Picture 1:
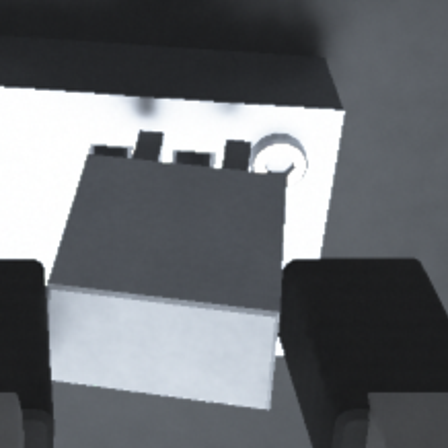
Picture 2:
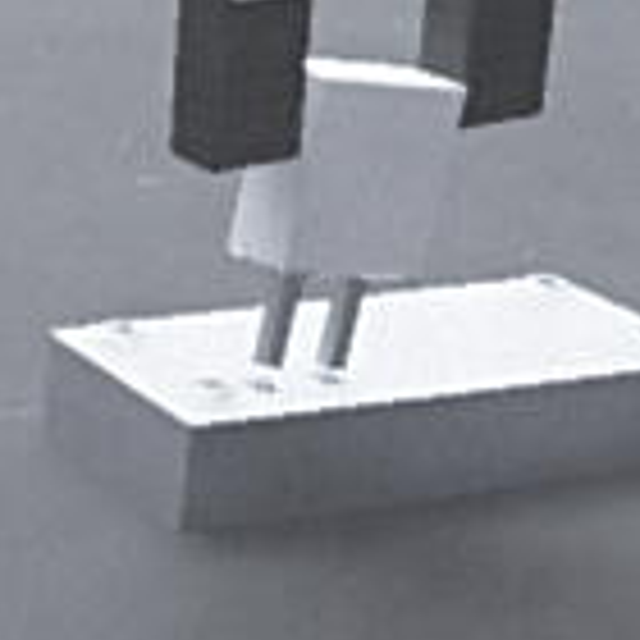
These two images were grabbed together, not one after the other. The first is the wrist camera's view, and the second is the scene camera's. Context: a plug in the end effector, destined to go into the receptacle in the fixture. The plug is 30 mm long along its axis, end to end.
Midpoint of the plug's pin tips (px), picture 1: (194, 146)
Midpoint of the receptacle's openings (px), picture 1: (150, 166)
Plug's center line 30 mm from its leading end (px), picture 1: (158, 346)
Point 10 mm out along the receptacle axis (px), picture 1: (155, 221)
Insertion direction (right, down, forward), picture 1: [0.06, -0.42, 0.90]
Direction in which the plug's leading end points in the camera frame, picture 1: [0.21, -0.44, 0.87]
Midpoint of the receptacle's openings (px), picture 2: (298, 380)
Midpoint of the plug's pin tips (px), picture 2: (298, 366)
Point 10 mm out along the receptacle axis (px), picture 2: (310, 289)
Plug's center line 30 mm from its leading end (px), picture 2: (367, 75)
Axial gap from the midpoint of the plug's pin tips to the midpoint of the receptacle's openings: 0.004 m
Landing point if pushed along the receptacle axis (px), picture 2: (294, 398)
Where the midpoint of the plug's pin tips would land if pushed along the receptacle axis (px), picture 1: (191, 128)
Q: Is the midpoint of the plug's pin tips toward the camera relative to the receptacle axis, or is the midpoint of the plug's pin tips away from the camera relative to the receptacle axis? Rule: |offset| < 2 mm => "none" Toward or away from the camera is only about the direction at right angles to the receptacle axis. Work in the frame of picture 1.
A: Toward
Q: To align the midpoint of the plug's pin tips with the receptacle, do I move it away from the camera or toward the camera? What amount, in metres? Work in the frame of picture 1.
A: Away, 0.004 m
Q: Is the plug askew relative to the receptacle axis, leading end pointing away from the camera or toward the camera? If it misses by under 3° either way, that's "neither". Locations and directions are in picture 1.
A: neither
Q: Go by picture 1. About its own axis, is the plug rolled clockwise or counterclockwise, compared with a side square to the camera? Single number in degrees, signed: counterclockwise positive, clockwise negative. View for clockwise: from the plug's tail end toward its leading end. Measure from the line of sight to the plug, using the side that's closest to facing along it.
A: +5.2
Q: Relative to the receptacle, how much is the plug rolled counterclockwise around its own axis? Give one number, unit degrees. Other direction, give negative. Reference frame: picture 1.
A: +2.6
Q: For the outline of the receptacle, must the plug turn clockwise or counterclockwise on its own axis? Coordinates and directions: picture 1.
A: Clockwise
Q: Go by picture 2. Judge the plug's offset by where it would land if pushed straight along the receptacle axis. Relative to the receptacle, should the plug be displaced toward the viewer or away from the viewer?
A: Away from the viewer
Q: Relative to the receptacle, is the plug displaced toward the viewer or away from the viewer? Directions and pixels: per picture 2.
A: Toward the viewer
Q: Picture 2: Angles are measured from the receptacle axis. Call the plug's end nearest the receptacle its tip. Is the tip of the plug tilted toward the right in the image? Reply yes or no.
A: no
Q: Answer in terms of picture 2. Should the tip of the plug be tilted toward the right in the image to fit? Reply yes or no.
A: yes
